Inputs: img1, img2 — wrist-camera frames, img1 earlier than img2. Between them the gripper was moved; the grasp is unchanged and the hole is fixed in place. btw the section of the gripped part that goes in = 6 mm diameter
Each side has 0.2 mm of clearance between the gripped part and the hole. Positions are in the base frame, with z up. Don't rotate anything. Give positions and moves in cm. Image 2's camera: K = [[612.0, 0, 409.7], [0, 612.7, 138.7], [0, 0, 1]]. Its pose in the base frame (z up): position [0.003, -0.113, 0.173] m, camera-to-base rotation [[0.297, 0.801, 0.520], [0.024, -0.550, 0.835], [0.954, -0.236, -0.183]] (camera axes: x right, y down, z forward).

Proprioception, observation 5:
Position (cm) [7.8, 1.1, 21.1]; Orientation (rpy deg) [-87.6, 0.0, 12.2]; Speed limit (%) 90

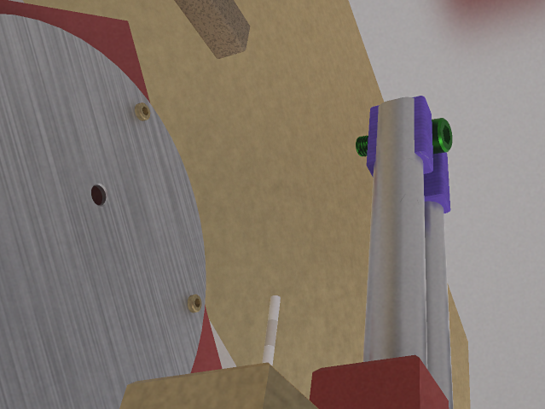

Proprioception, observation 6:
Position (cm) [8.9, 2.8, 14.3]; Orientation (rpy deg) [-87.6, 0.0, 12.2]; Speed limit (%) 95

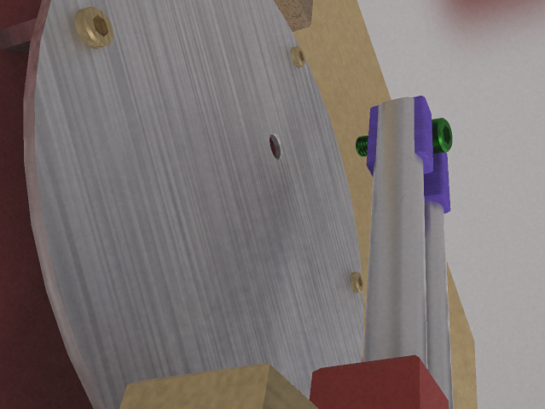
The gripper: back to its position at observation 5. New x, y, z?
[7.8, 1.1, 21.1]
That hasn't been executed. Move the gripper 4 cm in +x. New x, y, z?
[12.9, 2.8, 14.3]
